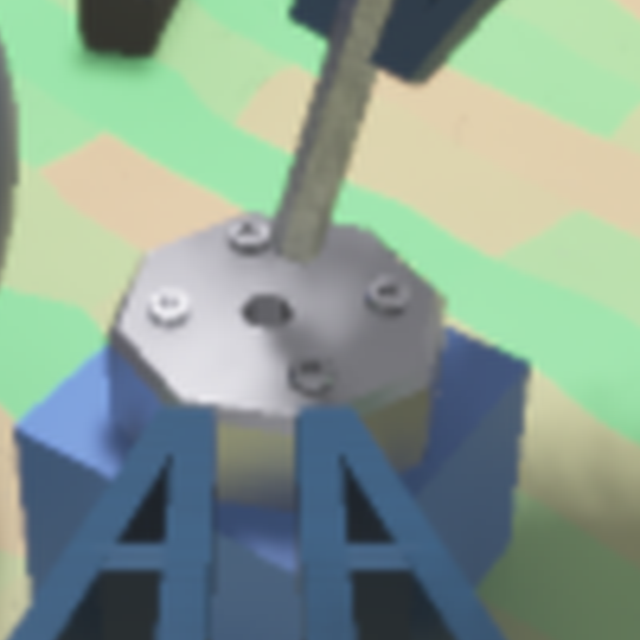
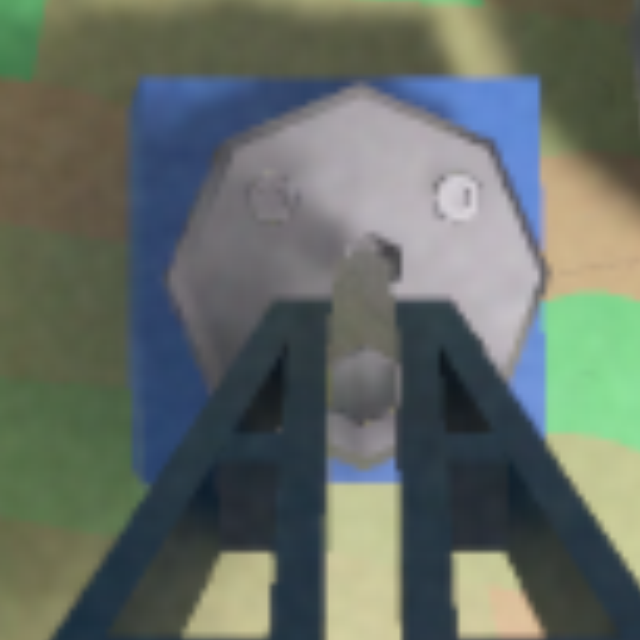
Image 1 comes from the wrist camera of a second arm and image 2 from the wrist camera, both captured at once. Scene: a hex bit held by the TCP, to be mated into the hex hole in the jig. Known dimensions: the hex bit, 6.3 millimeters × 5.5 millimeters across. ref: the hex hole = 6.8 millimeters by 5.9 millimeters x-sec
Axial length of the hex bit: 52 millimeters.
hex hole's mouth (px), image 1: [266, 311]
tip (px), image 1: [293, 250]
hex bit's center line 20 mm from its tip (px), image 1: [338, 104]
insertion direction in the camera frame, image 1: [0.00, 0.80, 0.60]
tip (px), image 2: [363, 276]
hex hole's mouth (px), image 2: [372, 263]
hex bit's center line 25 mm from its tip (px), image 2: [363, 321]
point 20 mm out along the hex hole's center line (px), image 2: [407, 256]
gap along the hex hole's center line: 9 mm
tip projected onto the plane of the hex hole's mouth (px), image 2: [348, 279]
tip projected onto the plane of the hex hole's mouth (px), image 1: [291, 312]

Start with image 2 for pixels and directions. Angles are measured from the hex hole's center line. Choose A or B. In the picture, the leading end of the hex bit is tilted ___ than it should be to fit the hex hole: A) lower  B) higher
B

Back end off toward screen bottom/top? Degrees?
Toward screen bottom, 11°

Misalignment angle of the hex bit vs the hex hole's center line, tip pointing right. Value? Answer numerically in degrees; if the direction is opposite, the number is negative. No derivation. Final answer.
9

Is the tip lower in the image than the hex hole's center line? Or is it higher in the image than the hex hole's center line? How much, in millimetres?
2 mm lower

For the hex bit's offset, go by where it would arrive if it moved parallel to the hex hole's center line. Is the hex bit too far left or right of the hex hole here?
left

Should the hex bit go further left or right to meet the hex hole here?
right

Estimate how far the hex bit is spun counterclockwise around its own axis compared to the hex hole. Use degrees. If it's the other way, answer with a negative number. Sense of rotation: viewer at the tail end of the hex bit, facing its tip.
0
